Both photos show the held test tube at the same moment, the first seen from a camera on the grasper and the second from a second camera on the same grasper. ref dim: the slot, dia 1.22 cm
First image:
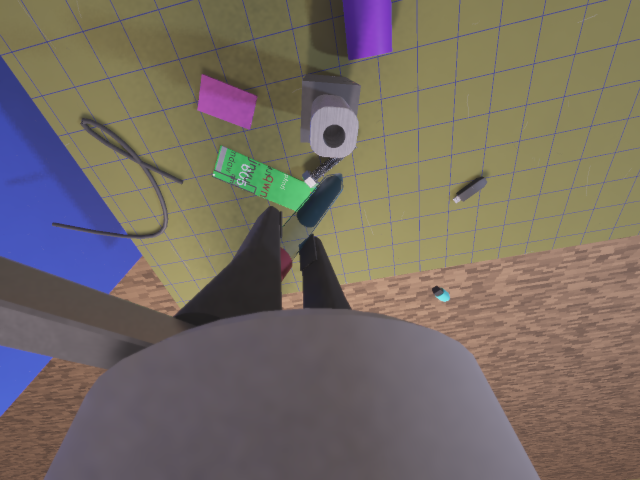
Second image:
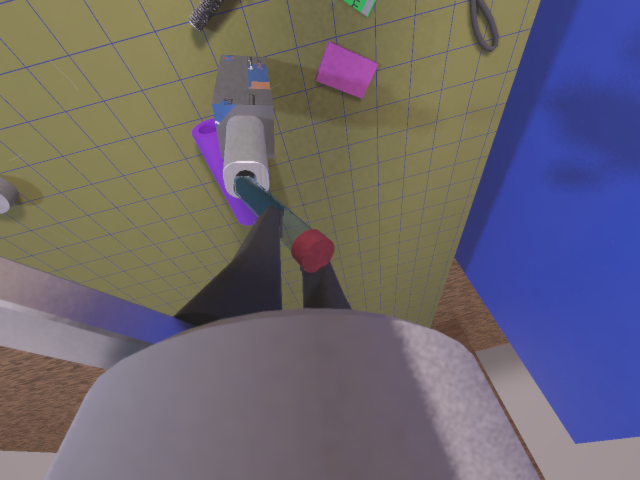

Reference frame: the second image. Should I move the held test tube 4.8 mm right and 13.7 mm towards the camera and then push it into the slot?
Not yet. That move goes the wrong way. Tilt the held test tube's tail end 23 degrees left and 14 degrees away from the camera, pivoting on its tip. Shift the held test tube 4.8 mm right and 13.7 mm away from the camera. Then push it straight in.
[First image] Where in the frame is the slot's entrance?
[334, 136]
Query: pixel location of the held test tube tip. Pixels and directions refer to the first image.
[340, 175]
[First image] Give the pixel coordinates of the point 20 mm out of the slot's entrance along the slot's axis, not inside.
[336, 146]
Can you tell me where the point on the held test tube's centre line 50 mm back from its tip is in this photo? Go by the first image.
[292, 236]
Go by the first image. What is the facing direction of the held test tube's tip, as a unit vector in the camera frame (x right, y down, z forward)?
[0.41, -0.62, 0.67]
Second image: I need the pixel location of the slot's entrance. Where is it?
[246, 179]
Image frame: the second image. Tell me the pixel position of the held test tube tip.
[236, 179]
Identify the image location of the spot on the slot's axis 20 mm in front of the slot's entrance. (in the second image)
[246, 201]
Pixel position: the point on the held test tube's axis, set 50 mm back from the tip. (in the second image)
[289, 228]
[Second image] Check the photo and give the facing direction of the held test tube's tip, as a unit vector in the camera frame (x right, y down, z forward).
[-0.58, -0.51, 0.63]
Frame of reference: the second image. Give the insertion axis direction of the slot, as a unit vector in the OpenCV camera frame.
[-0.18, -0.74, 0.65]
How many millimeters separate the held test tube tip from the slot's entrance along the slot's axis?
20.0 mm
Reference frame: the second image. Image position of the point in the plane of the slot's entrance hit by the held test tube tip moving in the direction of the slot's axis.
[237, 157]
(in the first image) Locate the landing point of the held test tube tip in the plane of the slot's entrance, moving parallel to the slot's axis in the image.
[337, 163]
